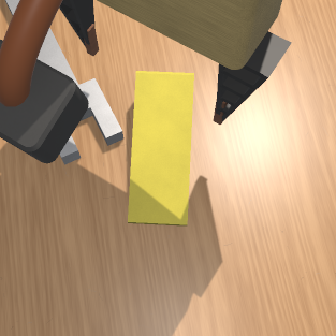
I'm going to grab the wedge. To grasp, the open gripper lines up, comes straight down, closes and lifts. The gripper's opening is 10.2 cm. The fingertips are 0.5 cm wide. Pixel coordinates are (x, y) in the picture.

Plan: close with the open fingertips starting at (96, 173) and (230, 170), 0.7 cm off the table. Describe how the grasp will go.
It's held firmly, and lifts cleanly.
